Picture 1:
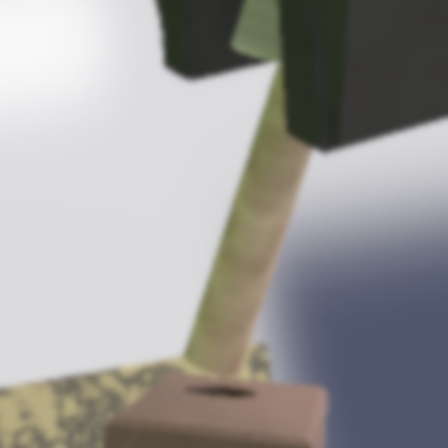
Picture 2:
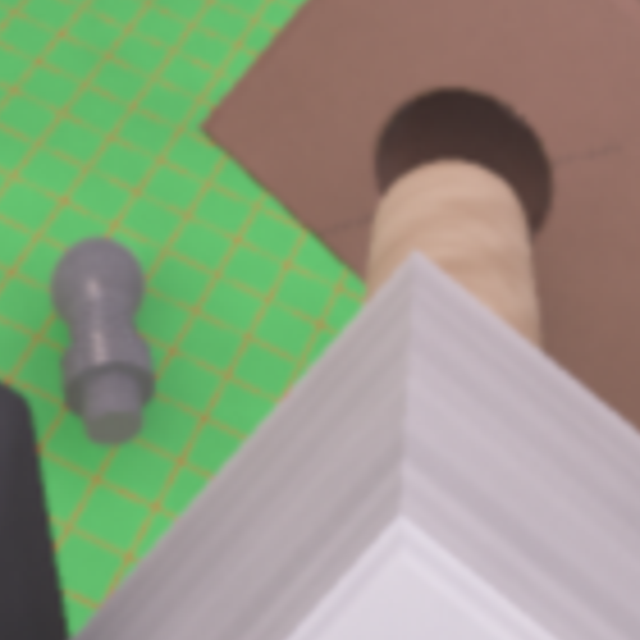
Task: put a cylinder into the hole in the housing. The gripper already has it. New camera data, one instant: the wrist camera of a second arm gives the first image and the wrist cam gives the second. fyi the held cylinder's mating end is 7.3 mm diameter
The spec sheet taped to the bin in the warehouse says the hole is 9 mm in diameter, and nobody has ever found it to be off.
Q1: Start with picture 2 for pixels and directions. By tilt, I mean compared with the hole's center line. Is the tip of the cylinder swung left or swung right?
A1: It's swung left.

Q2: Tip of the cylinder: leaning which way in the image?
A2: Left

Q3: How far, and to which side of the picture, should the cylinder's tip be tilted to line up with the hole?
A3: 17° to the right

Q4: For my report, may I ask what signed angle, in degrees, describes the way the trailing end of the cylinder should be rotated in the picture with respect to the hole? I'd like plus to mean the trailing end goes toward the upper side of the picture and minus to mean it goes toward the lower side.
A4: -5°

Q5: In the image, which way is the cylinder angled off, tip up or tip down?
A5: Tip down

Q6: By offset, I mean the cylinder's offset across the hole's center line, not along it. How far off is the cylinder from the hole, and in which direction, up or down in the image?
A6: 1.6 mm down
